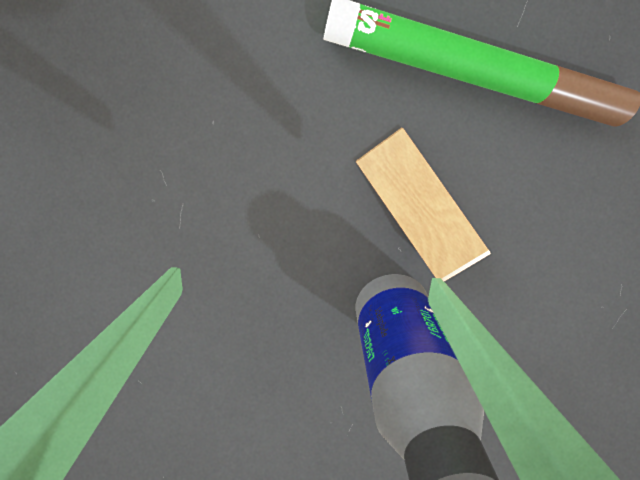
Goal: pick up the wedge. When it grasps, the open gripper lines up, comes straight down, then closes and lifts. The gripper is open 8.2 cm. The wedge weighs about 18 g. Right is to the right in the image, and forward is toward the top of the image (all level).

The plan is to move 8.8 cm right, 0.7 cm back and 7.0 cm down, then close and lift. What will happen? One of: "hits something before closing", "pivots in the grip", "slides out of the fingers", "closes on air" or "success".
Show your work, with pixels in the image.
Open fingertips: [400, 222] and [556, 229]
Their height above the table: 0.8 cm
Way in: a finger hits the wedge at [404, 232].
Answer: hits something before closing

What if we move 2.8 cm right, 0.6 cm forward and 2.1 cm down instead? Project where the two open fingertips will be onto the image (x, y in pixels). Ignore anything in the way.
[273, 236] and [488, 245]

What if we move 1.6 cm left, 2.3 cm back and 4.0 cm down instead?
[183, 279] and [363, 286]

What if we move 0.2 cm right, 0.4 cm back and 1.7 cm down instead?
[204, 266] and [421, 274]

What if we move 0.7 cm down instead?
[188, 269] and [424, 278]

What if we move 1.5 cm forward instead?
[174, 238] and [435, 249]

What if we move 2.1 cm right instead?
[246, 278] and [493, 288]

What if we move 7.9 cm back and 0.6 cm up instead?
[206, 461] and [410, 466]
